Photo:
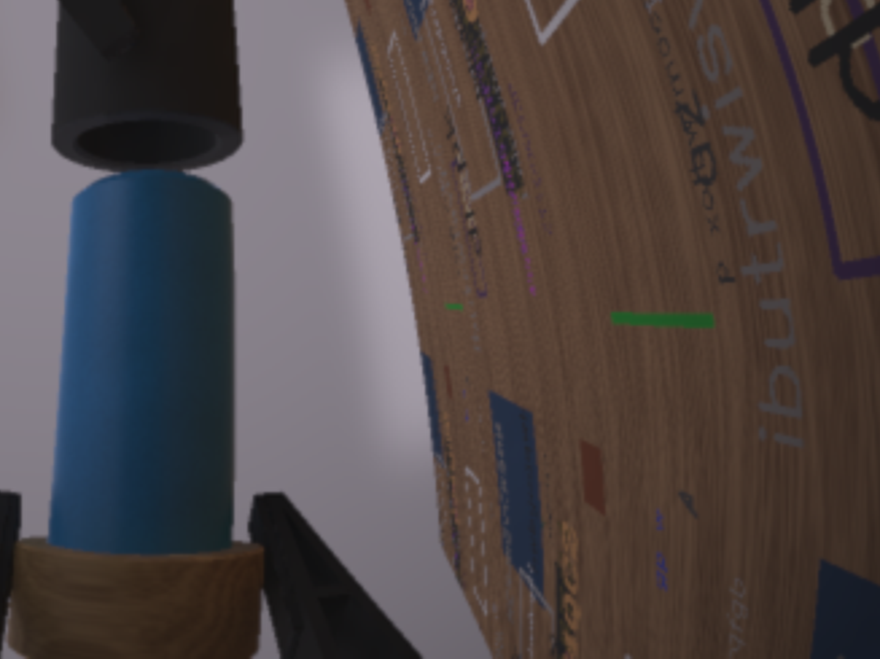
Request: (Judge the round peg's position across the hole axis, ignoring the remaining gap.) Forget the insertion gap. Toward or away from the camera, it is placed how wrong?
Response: Too much toward the camera
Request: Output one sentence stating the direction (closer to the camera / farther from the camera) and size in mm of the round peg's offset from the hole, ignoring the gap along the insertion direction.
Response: The round peg is 14.8 mm closer to the camera.
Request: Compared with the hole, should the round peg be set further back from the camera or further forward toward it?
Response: Further back
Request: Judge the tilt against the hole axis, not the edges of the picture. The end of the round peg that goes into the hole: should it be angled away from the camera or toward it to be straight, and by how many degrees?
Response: Toward the camera, 7°
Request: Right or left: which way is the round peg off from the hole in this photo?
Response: It's off to the right.
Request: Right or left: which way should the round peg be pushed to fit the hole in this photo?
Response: It should be pushed to the left.
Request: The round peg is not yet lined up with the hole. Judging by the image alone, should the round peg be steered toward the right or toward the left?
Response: Toward the left
